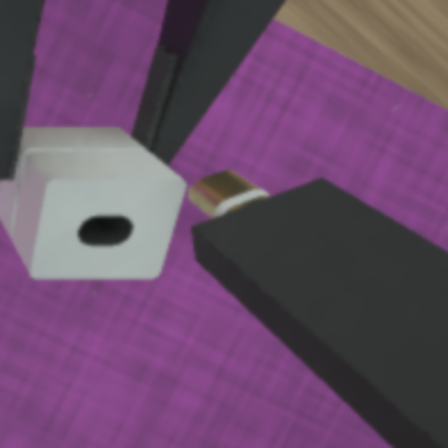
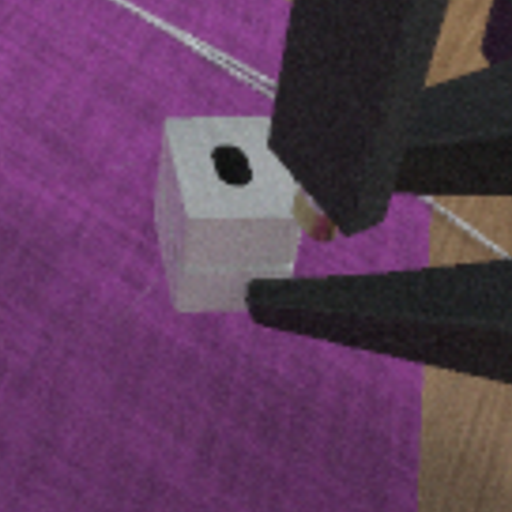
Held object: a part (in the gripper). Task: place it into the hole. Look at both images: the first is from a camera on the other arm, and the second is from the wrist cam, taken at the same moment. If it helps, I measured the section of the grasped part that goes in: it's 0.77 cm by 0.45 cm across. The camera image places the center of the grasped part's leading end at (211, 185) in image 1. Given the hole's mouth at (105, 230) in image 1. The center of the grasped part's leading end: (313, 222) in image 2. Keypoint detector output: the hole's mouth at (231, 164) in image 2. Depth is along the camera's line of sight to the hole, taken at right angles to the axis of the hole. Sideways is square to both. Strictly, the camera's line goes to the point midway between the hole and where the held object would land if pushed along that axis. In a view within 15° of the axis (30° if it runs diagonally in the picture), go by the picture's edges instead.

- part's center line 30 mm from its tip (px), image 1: (386, 317)
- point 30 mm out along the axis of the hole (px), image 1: (211, 359)
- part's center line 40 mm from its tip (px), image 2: (357, 31)
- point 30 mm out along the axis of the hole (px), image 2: (257, 19)
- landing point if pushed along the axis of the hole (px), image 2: (311, 231)
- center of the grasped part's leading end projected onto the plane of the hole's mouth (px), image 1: (204, 180)
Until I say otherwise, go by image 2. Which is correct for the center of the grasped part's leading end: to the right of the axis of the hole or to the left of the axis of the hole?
right
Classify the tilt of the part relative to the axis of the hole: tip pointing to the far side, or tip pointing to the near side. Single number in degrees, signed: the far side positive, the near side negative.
6
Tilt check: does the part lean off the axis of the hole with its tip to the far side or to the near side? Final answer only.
far side
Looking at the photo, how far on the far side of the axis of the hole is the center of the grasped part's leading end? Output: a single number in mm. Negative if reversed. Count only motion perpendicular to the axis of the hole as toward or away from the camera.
-9.0
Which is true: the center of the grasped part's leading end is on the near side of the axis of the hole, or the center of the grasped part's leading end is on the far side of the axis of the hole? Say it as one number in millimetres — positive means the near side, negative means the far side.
9.0
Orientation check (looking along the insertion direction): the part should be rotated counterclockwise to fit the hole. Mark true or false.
False
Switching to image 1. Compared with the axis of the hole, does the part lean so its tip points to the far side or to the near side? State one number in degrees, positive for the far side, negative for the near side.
-6
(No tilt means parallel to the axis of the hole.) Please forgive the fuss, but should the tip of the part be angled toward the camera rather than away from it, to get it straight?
No
